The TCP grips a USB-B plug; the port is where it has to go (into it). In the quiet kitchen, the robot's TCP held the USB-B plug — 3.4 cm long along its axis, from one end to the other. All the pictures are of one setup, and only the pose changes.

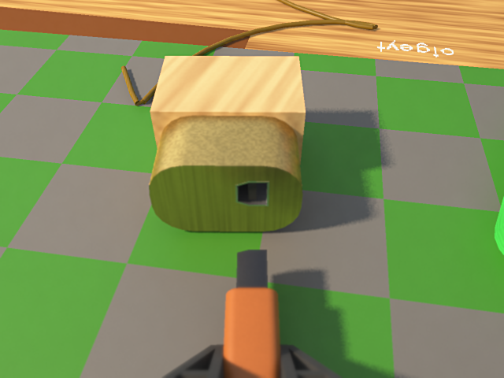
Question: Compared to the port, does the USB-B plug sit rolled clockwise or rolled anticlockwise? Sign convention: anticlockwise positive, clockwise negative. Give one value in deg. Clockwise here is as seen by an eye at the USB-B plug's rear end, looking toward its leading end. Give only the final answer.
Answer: 0
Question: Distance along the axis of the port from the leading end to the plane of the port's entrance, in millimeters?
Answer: 16 mm

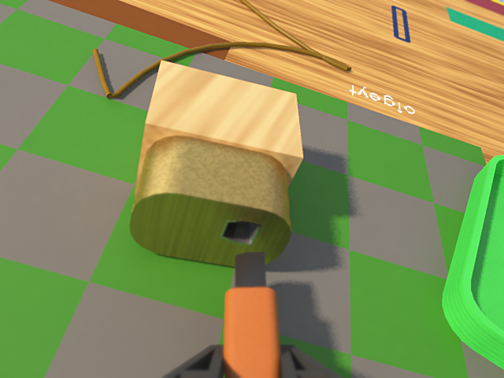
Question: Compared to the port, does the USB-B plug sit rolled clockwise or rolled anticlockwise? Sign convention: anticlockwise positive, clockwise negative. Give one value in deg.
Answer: 16
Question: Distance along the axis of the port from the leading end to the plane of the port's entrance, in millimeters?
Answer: 6 mm

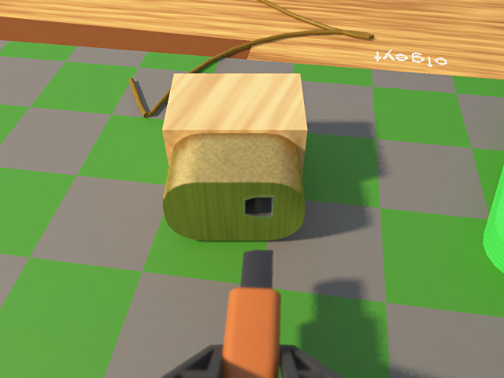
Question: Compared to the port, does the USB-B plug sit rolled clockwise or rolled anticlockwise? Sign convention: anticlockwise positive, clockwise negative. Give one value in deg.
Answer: 2
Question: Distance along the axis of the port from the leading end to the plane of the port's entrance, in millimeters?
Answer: 20 mm

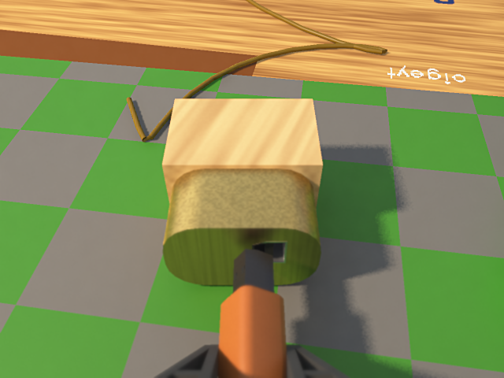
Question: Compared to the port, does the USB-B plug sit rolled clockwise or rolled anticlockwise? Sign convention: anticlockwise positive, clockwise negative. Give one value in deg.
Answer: -32
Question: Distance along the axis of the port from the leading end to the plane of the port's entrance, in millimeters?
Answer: 3 mm

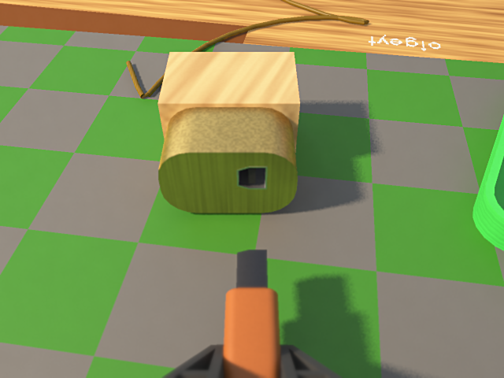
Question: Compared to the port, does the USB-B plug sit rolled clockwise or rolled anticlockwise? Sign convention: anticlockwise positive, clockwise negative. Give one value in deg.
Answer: 0
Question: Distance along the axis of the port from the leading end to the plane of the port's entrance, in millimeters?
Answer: 28 mm

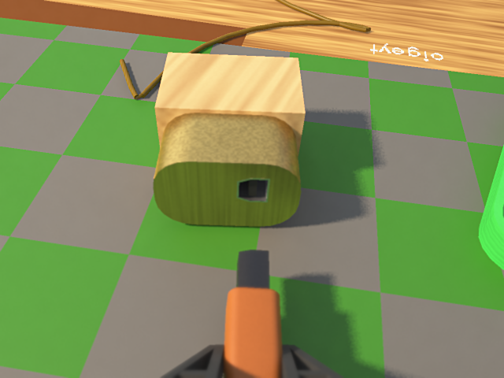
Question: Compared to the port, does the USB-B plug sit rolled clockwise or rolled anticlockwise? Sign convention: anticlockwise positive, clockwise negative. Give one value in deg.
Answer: -3
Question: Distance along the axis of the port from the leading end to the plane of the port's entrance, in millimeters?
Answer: 21 mm

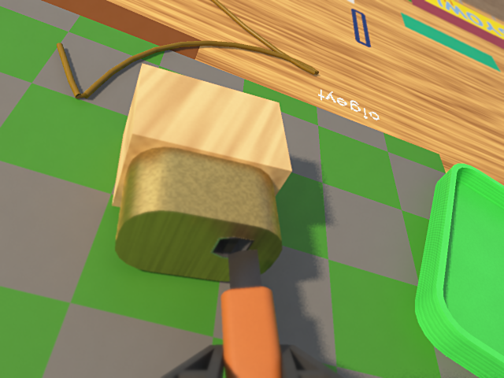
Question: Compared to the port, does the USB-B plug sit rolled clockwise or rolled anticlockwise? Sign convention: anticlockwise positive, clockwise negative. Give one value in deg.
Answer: 22
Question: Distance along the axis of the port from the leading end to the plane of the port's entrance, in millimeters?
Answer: 2 mm

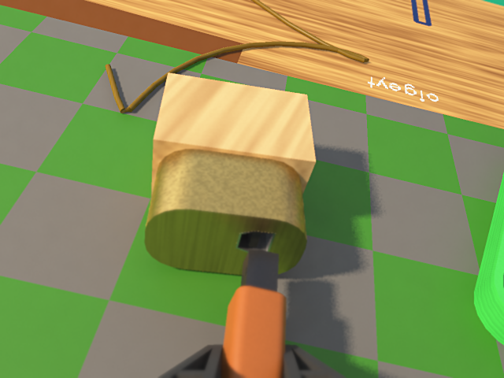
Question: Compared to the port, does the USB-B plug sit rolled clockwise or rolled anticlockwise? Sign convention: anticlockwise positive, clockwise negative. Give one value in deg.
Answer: -6
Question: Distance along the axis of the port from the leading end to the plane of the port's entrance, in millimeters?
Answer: 4 mm
